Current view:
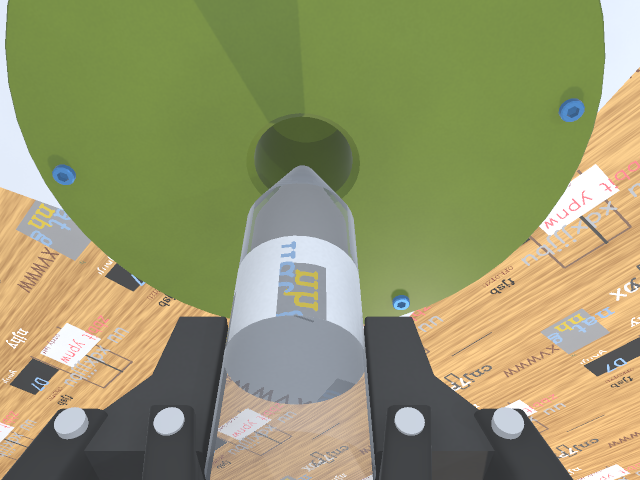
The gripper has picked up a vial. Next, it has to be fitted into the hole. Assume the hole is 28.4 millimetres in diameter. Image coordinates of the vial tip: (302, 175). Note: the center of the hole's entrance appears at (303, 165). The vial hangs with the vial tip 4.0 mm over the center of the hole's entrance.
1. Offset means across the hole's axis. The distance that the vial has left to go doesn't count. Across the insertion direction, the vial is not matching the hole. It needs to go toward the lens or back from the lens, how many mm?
Toward the lens, 0.8 mm.

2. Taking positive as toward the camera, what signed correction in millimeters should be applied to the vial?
+0.8 mm

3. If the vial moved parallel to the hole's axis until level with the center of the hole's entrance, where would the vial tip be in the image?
(303, 168)

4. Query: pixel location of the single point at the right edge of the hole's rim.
(352, 167)

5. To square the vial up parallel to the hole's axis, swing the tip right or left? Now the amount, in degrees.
0°

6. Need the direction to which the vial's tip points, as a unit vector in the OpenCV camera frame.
[0.00, -0.64, 0.77]

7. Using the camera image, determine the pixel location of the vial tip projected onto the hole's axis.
(302, 173)

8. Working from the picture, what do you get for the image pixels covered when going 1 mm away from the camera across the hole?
3.0

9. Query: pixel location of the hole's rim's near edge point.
(305, 120)
